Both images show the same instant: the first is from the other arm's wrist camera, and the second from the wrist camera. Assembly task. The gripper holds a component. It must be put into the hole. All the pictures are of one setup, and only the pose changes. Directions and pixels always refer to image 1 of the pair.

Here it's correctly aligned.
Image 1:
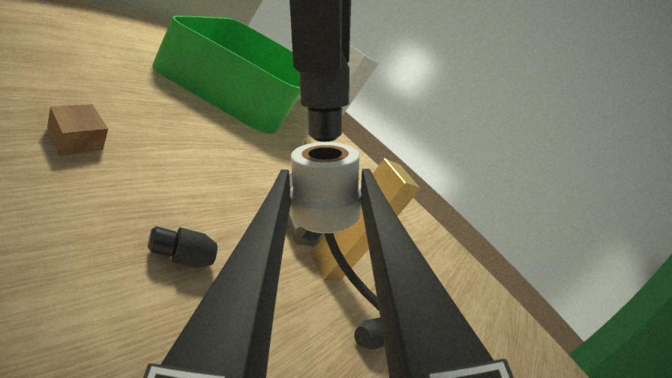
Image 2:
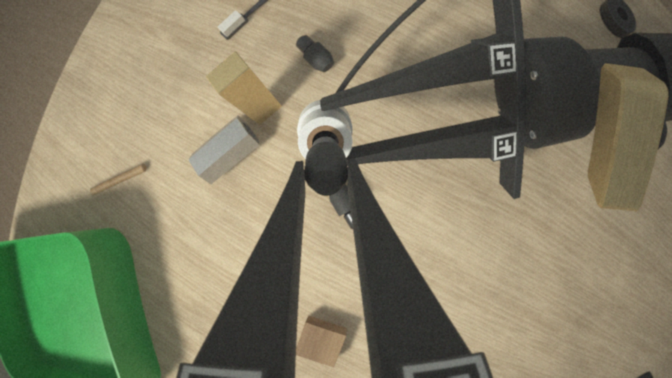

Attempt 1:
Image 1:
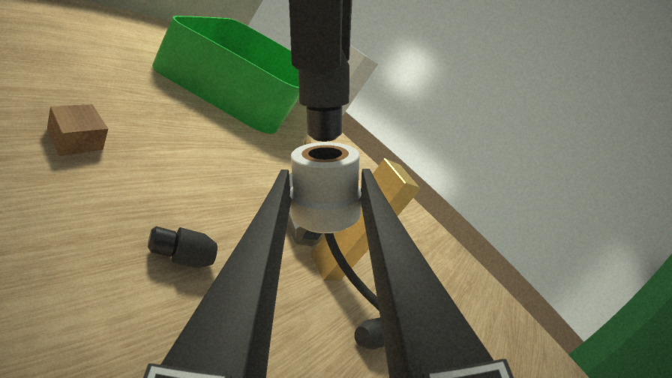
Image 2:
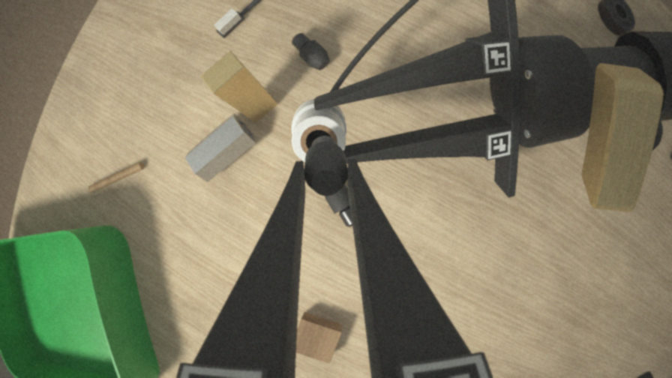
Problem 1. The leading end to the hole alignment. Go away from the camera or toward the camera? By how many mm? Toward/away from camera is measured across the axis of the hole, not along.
away, 2.9 mm

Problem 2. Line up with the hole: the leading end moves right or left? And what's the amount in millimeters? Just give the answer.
right, 0.1 mm

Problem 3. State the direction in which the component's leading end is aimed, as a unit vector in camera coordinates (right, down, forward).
[0.00, 0.88, 0.48]

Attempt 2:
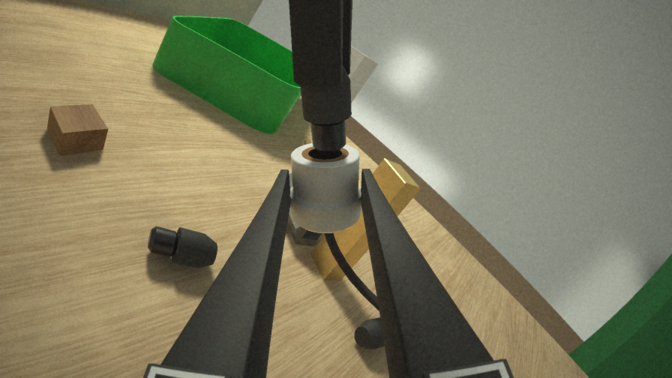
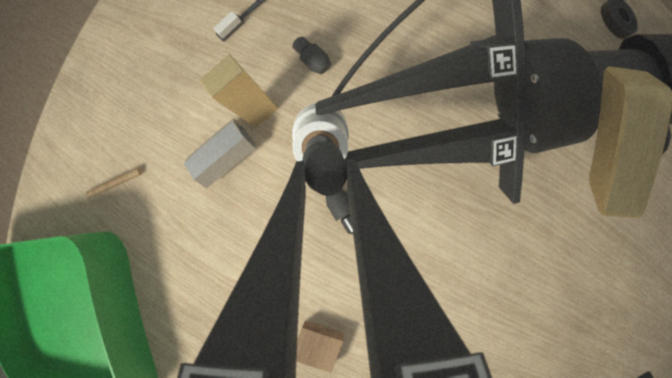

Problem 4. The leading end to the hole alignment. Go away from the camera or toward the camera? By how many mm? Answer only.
toward, 0.4 mm

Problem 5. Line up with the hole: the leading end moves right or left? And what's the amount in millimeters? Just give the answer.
left, 1.8 mm

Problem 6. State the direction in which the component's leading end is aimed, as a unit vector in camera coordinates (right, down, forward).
[0.05, 0.82, 0.57]

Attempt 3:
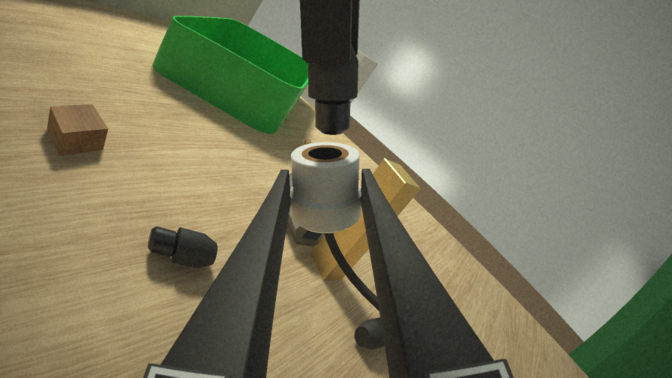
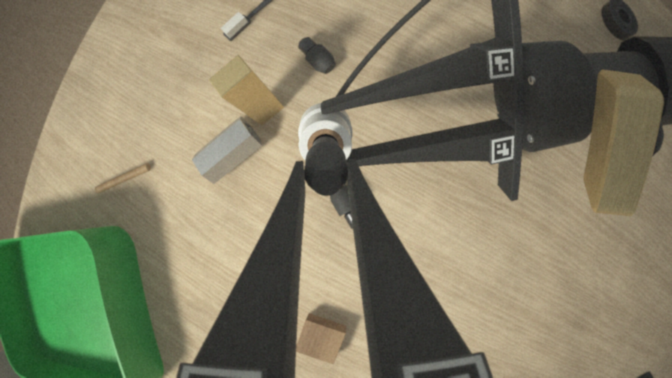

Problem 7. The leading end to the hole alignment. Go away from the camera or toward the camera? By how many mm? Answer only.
away, 0.7 mm

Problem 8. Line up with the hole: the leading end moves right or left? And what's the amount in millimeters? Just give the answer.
left, 2.9 mm

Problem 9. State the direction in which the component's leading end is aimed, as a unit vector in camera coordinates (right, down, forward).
[-0.01, 0.88, 0.48]
